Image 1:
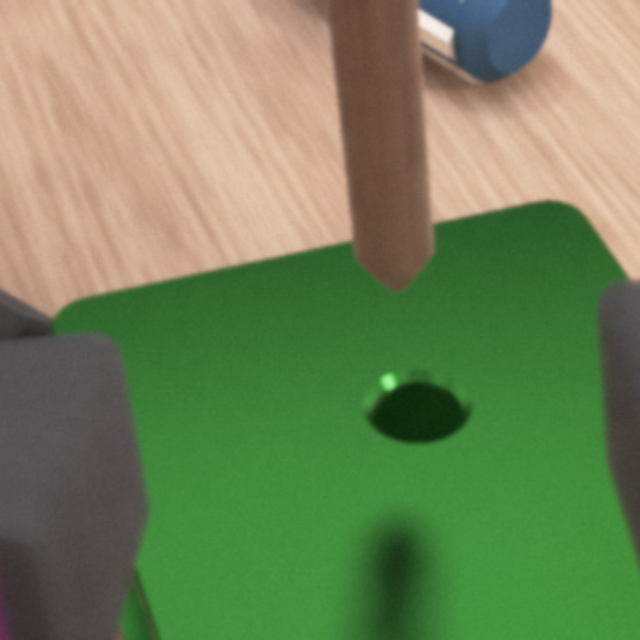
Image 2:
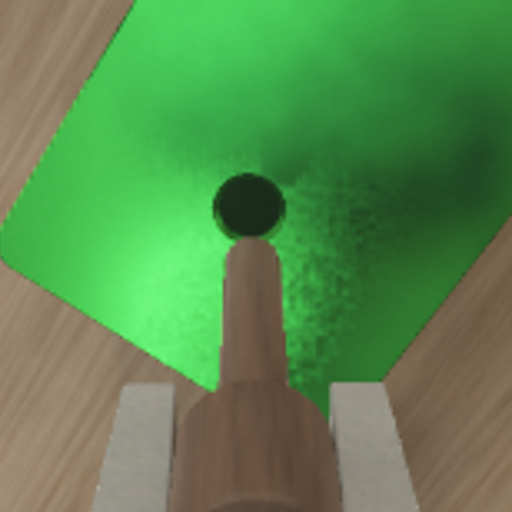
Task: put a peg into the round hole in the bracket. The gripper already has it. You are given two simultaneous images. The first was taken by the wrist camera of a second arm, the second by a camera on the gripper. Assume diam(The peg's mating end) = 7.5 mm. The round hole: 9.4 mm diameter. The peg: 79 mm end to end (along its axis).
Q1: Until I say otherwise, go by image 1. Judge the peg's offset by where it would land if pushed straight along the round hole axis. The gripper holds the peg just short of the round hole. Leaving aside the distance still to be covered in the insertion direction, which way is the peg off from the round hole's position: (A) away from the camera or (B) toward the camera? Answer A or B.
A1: B
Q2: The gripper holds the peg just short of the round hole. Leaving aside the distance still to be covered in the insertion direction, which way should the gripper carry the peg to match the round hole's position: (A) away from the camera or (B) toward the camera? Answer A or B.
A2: A
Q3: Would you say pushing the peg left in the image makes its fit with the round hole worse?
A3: Yes
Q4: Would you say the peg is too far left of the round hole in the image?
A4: Yes
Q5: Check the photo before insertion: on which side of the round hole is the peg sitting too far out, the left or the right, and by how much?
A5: The left, 2 mm
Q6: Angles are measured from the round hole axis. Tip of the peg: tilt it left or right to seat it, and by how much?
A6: Left by 3°
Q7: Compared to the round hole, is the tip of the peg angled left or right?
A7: Right.
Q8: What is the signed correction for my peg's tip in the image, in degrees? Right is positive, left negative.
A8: -3°
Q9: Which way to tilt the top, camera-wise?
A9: Away from the camera.
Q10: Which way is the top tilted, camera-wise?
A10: Toward the camera.
